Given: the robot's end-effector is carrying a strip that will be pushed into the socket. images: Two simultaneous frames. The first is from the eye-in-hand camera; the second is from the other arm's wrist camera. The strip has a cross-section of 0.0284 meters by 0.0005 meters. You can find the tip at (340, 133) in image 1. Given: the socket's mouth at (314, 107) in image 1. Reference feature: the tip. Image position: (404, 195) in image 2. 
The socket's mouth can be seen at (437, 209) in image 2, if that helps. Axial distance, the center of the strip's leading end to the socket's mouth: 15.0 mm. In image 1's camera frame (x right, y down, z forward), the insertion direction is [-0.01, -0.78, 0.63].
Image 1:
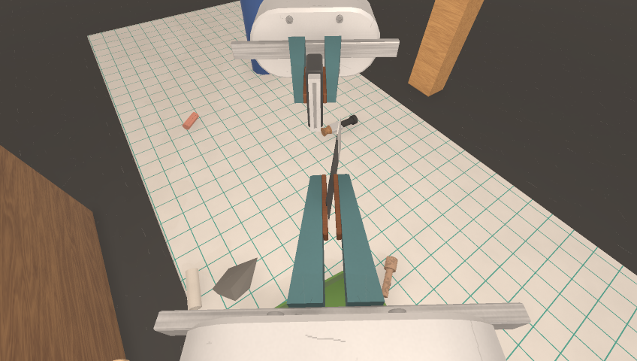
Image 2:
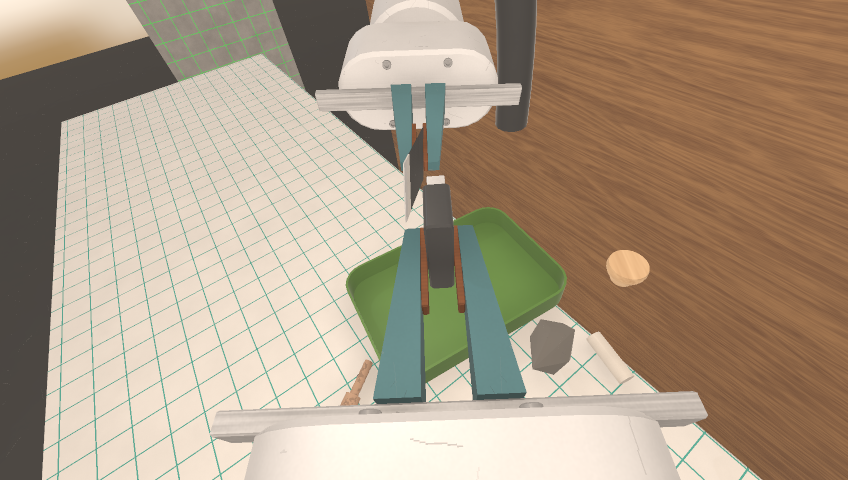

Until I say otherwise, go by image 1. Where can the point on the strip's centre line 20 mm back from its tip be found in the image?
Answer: (334, 166)

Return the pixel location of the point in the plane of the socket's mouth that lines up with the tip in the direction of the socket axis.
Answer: (338, 115)

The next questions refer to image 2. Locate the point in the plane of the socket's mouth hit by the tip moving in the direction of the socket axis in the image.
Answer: (404, 221)

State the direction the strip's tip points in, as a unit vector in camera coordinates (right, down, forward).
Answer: [-0.18, 0.60, -0.78]

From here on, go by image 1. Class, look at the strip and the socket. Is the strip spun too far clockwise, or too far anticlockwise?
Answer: anticlockwise

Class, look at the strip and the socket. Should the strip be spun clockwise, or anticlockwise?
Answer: clockwise

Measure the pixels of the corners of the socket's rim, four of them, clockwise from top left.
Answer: (312, 83), (315, 83), (316, 128), (314, 128)

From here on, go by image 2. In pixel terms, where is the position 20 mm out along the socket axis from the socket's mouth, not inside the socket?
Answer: (435, 174)

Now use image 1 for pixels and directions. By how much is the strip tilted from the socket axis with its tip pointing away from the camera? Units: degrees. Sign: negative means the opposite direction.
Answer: -15

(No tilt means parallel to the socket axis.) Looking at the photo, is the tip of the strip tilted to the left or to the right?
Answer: To the right.

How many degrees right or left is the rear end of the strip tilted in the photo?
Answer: 11° left.

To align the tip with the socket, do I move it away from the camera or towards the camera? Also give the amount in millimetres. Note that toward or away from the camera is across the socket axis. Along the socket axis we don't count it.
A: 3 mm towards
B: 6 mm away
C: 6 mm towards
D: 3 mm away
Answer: C

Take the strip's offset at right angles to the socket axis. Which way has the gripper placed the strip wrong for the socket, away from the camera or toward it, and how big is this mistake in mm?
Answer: Away from the camera, 6 mm.

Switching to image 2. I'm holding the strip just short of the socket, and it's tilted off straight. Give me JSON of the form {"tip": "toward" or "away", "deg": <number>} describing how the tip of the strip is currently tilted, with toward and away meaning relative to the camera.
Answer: {"tip": "toward", "deg": 15}

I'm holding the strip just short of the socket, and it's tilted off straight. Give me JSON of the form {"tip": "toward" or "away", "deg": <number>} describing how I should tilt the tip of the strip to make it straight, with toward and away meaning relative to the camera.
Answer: {"tip": "away", "deg": 15}
